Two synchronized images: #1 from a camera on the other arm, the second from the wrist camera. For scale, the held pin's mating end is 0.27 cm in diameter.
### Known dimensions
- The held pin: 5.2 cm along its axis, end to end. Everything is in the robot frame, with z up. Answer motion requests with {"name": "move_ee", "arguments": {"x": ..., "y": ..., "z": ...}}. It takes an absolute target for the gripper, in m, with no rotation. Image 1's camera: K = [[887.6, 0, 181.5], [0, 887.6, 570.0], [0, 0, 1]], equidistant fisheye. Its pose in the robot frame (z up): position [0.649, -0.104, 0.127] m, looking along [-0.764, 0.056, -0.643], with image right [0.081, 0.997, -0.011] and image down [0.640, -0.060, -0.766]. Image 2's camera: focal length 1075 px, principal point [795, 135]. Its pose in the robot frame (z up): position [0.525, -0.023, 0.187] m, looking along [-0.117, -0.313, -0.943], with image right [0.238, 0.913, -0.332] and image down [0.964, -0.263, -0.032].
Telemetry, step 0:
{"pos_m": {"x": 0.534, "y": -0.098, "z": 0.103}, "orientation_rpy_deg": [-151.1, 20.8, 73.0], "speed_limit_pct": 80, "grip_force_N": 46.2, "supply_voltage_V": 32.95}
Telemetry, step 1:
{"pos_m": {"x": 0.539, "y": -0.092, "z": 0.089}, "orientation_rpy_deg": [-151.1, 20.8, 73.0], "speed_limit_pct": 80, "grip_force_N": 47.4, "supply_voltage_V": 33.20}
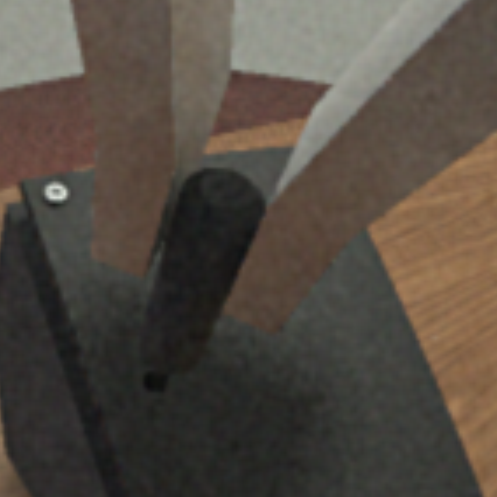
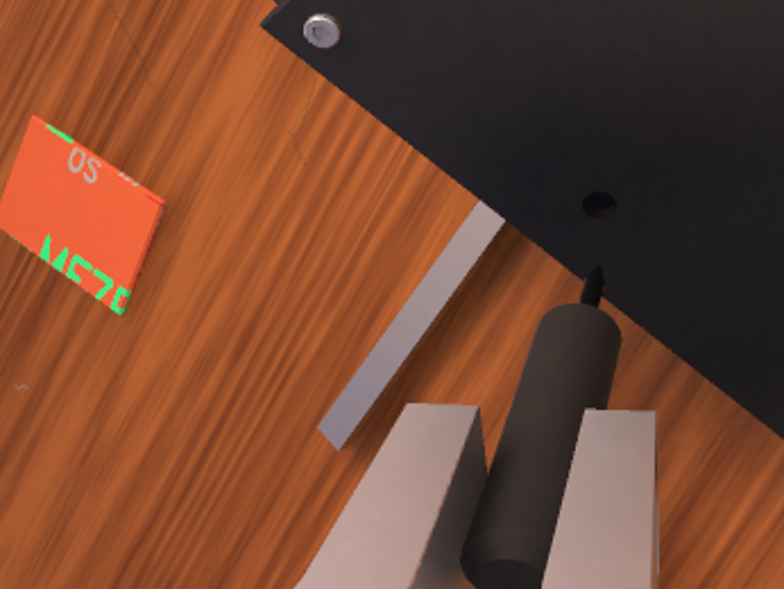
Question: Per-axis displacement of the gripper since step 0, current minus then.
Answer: {"x": 0.005, "y": 0.006, "z": -0.014}

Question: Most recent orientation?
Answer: [-151.1, 20.8, 73.0]
